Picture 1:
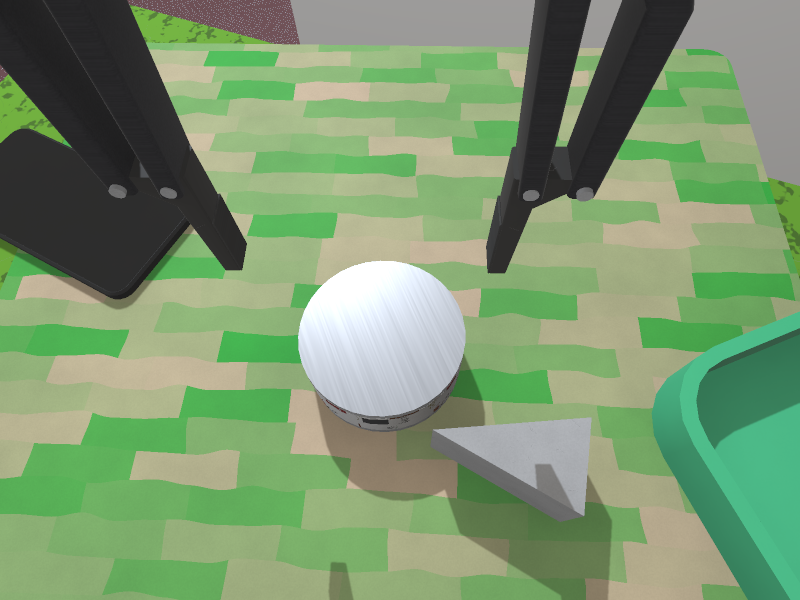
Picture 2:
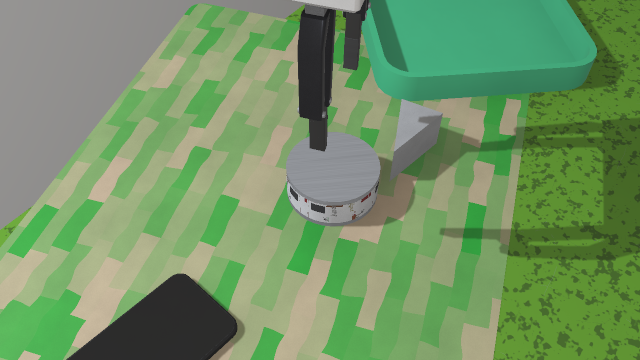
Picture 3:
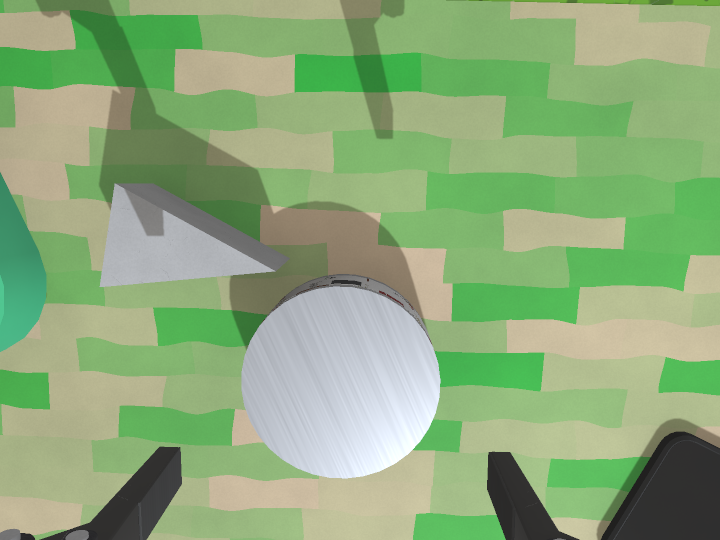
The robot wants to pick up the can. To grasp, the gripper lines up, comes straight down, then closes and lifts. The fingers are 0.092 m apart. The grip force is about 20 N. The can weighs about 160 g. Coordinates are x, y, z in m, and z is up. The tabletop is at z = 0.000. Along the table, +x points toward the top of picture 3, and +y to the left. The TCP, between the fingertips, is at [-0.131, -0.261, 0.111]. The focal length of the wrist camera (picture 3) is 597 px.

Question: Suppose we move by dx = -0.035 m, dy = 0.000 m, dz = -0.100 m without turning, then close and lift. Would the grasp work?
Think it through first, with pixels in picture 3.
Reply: Open fingertips: [251, 435] and [445, 438]
Their height above the table: 0.011 m
Way in: clear.
The fingers overlap it by 0.024 m from their tips.
They meet a corner or a slope.
That's too steep for friction to hold.
Answer: No
